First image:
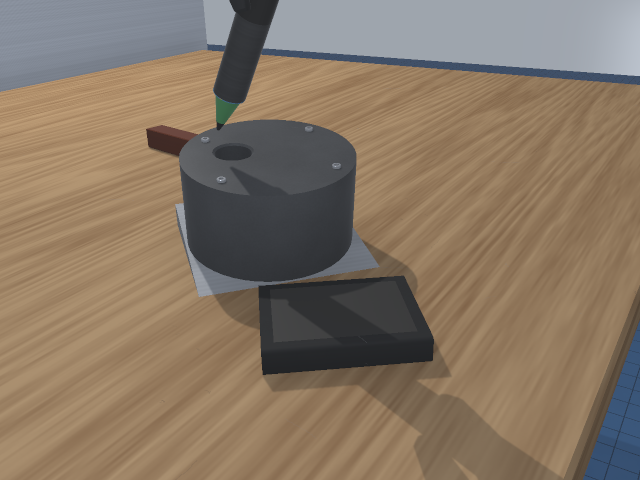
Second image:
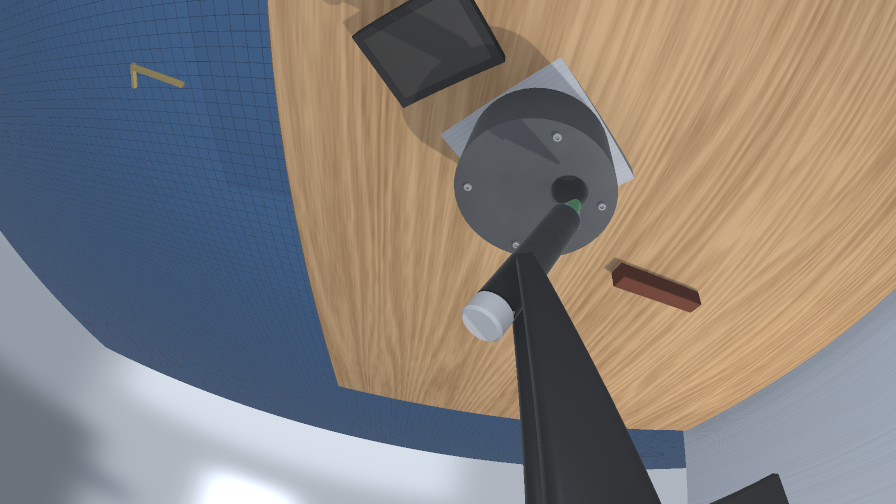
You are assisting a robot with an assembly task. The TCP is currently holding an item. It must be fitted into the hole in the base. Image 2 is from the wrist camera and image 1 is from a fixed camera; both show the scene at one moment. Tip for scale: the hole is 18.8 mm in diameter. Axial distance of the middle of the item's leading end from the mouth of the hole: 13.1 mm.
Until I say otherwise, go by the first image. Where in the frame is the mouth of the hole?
[233, 151]
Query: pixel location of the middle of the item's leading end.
[218, 129]
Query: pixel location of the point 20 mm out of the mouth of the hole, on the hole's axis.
[231, 113]
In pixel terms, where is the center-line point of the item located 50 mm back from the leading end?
[246, 39]
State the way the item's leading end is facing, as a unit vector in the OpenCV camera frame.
[-0.35, 0.68, 0.64]
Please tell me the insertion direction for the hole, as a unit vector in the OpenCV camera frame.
[-0.02, 0.84, 0.54]
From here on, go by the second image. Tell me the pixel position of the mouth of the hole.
[568, 191]
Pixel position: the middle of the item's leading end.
[579, 198]
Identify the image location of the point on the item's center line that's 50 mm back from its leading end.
[537, 254]
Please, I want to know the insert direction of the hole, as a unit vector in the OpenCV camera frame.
[0.23, -0.66, 0.71]
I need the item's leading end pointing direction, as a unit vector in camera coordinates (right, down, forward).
[0.58, -0.53, 0.62]
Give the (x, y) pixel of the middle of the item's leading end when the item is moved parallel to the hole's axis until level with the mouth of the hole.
[578, 184]
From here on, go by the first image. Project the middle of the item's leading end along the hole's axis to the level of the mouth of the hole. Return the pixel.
[219, 154]
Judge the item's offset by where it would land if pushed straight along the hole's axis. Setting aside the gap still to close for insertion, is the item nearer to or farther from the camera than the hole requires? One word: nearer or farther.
nearer
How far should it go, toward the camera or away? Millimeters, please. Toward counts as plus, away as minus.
-2 mm
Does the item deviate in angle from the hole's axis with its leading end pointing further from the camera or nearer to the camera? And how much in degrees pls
further, 13°
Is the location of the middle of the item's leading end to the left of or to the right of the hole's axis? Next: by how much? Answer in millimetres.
left, 7 mm
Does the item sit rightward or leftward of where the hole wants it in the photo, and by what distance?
Leftward, 7 mm
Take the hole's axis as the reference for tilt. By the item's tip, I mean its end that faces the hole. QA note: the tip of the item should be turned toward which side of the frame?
Right
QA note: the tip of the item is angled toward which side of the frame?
Left
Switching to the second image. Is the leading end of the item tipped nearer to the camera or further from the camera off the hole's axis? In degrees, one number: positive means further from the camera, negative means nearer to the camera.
+7
